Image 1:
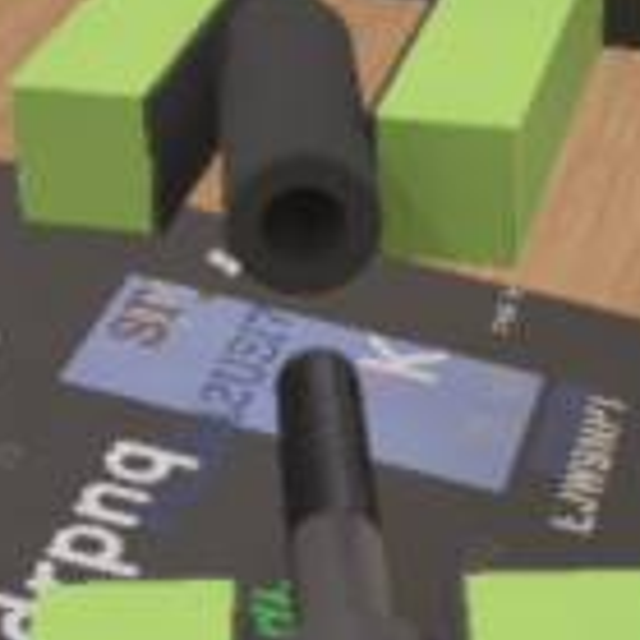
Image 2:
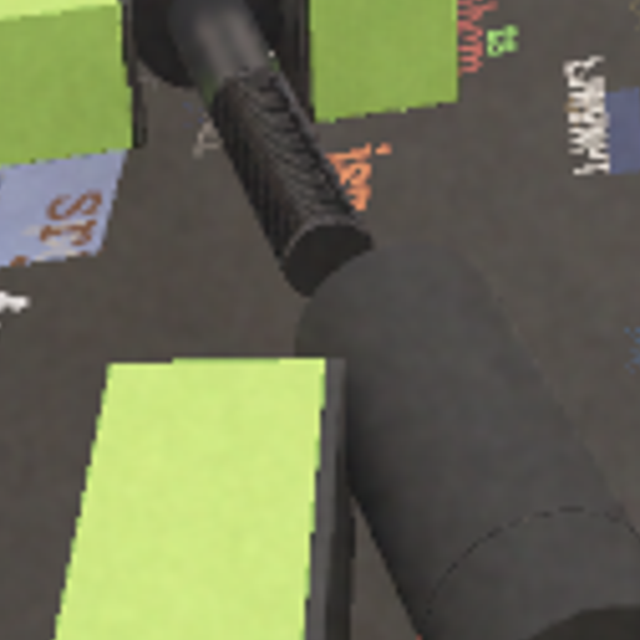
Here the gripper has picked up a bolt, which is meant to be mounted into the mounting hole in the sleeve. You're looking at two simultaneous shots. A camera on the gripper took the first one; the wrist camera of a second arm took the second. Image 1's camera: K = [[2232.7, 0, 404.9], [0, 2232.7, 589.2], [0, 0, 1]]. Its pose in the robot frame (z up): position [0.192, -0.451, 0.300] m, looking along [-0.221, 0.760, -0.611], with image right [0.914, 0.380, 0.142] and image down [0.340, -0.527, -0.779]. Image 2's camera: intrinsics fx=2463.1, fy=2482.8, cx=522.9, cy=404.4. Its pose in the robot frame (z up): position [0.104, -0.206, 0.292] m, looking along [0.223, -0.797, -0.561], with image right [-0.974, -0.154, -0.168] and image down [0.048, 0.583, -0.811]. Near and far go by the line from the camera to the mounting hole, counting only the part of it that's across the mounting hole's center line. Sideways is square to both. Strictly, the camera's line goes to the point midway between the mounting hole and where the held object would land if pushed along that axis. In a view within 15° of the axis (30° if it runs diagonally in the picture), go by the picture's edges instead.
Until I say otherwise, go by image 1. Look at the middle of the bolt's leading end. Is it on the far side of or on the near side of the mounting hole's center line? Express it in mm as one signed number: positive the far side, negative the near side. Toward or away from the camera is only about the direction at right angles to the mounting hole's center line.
+4.3

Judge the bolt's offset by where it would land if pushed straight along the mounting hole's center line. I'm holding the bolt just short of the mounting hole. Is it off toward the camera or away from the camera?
It's off away from the camera.

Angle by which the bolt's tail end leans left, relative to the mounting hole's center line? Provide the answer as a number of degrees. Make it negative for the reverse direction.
0

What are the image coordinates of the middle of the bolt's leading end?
(317, 382)

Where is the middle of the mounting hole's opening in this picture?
(303, 226)

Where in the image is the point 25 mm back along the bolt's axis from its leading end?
(339, 594)

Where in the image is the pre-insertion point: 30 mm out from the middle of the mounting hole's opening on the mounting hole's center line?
(327, 442)

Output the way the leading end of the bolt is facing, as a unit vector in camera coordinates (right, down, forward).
[-0.09, -0.58, 0.81]

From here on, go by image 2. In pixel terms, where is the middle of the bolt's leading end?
(330, 260)

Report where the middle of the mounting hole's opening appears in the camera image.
(395, 331)

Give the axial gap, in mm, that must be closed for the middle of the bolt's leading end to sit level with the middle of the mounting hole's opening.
15.1 mm

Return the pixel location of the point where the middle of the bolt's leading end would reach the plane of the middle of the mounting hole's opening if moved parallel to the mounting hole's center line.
(398, 395)

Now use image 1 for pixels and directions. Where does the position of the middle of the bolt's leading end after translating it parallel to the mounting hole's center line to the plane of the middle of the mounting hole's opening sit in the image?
(306, 279)
